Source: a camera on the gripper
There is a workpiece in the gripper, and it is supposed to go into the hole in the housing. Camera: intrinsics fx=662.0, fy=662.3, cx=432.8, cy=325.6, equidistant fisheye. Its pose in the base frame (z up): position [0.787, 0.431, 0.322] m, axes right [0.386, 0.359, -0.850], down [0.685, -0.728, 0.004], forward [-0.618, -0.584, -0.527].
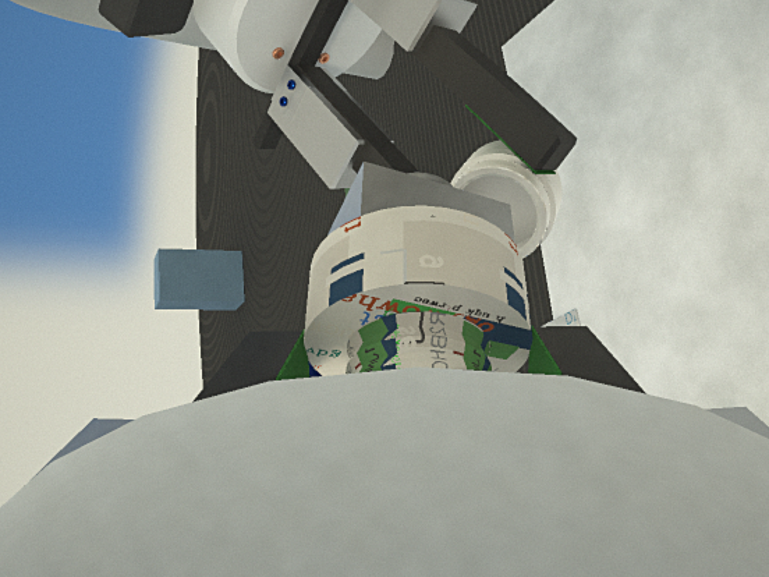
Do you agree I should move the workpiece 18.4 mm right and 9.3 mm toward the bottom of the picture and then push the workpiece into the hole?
Not yet. Tilt the workpiece's rear end 17° left and 26° toward the top of the picture, pivoting on its tip. Then make that move, and slide it straight in.

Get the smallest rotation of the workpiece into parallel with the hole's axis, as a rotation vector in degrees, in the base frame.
[-12, -26, 13]

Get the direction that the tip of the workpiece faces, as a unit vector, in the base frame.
[-0.92, 0.29, -0.26]

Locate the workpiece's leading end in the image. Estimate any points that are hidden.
(416, 202)

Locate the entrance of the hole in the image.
(495, 216)

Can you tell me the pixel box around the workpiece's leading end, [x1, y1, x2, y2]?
[373, 172, 458, 230]

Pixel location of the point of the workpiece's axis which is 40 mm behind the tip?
(418, 326)

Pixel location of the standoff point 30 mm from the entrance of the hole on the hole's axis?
(470, 258)

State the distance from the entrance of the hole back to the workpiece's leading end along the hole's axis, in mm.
18.8 mm

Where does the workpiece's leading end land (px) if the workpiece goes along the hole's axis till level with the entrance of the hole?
(435, 181)

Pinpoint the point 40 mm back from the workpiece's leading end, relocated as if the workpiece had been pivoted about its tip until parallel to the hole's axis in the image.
(359, 265)

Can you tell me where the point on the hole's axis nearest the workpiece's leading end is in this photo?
(480, 241)
